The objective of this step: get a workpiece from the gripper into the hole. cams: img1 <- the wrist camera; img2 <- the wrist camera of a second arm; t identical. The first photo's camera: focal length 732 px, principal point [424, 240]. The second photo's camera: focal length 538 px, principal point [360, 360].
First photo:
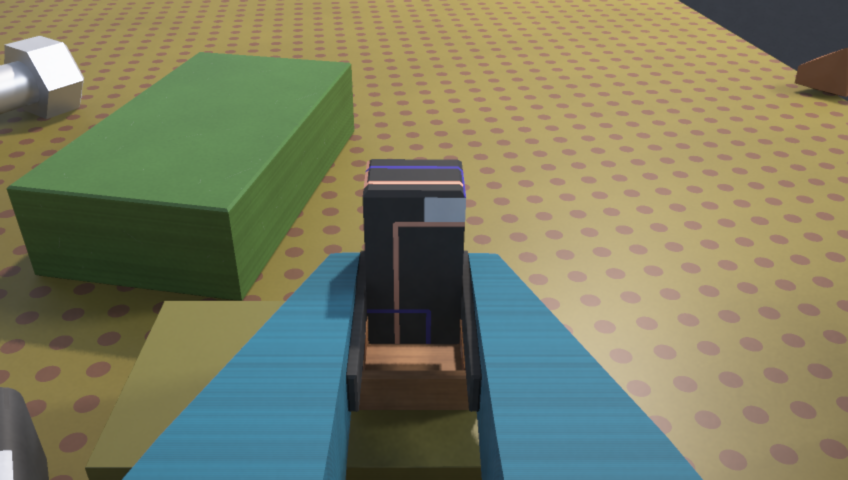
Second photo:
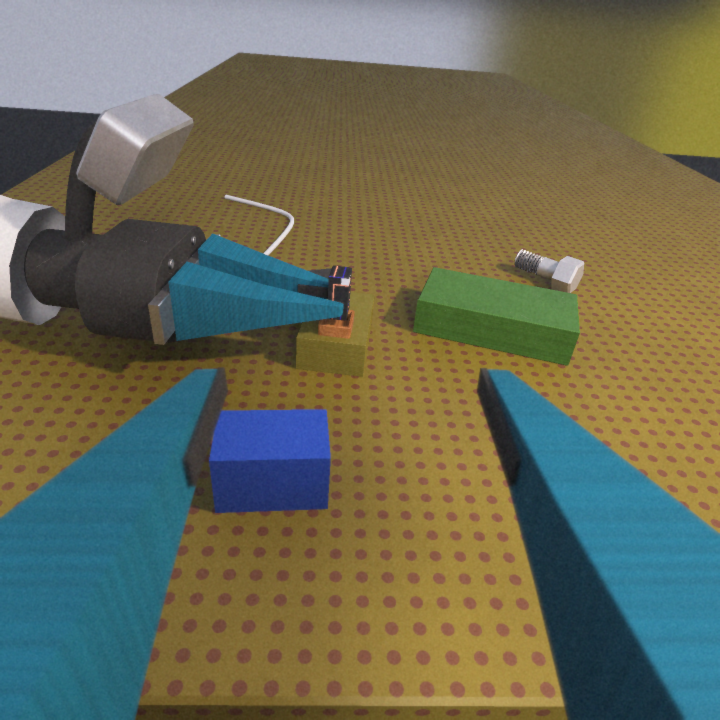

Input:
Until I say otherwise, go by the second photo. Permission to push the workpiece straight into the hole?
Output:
No. Move the workpiece 1 mm to the left. Then slide it straight in.
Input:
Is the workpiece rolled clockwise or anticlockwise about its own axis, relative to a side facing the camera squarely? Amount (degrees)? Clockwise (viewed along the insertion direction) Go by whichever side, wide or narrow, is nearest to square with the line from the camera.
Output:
6° clockwise
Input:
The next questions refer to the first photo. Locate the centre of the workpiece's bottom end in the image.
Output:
[414, 325]
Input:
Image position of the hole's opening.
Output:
[413, 337]
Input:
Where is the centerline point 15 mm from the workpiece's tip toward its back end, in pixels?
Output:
[414, 248]
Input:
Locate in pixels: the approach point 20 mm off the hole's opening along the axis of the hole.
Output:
[413, 234]
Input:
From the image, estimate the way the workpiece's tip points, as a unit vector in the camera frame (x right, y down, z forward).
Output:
[-0.01, 0.85, 0.53]
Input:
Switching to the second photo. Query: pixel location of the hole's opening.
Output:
[336, 317]
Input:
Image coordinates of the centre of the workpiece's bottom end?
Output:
[338, 314]
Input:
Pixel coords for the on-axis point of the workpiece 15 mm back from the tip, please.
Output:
[339, 291]
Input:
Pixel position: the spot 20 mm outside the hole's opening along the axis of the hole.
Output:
[338, 286]
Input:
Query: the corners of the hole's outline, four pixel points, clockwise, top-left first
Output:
[328, 309], [349, 311], [346, 325], [323, 322]
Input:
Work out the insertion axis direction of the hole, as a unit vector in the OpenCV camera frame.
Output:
[-0.07, 0.82, 0.56]
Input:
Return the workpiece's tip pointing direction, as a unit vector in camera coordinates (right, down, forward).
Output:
[-0.07, 0.82, 0.56]
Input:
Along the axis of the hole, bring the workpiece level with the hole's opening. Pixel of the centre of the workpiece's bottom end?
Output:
[338, 317]
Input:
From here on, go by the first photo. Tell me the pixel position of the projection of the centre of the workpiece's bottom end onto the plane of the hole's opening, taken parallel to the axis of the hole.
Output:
[414, 334]
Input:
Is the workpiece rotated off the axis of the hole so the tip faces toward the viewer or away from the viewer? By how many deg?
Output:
0°
